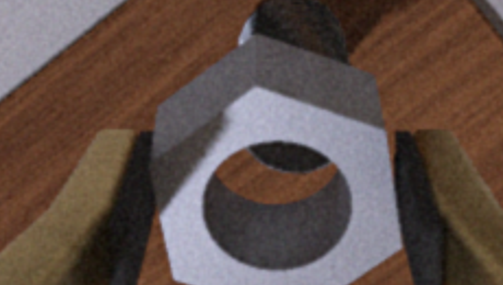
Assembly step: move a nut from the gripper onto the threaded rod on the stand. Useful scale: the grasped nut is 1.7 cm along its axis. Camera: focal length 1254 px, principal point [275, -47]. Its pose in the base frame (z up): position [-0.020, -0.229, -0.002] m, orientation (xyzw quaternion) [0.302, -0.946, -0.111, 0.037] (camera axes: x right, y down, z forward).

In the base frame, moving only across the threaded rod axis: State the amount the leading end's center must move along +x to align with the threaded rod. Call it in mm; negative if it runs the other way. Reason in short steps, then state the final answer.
Move right ≈ 3.3 mm, along [-0.80, -0.61, 0.00]
Move farther from the camera ≈ -0.8 mm, along [-0.61, 0.80, 0.00]
x: 3.3 × -0.8 + -0.8 × -0.61 = -2.2 mm
So: -2.2
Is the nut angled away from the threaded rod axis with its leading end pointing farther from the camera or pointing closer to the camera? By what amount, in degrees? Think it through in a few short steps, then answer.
If it were straight, the nut would be seen about 22° from end-on
It's seen about 30° from end-on
Its tail end leans 30 - 22 = 8° farther from the camera, so its leading end points closer to the camera
So: Closer, 8°
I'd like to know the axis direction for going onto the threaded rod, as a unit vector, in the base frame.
[0.00, 0.00, -1.00]
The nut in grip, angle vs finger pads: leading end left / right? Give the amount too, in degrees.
Left, 1°
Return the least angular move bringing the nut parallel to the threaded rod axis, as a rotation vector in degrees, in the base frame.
[6, 5, 0]
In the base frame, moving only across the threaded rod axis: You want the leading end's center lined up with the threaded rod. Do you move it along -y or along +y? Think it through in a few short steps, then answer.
Move right ≈ 3.3 mm, along [-0.80, -0.61, 0.00]
Move farther from the camera ≈ -0.8 mm, along [-0.61, 0.80, 0.00]
y: 3.3 × -0.61 + -0.8 × 0.8 = -2.7 mm
So: -y
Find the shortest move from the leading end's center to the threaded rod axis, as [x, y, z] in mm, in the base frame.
[-2.1, -2.7, 0.0]
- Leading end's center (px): [275, 144]
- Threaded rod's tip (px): [296, 117]
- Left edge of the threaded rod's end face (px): [238, 119]
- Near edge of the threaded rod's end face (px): [294, 62]
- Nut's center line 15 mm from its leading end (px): [277, 199]
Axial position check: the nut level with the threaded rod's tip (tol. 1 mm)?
No
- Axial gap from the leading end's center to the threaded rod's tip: 8.6 mm
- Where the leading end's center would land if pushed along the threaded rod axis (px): [275, 123]
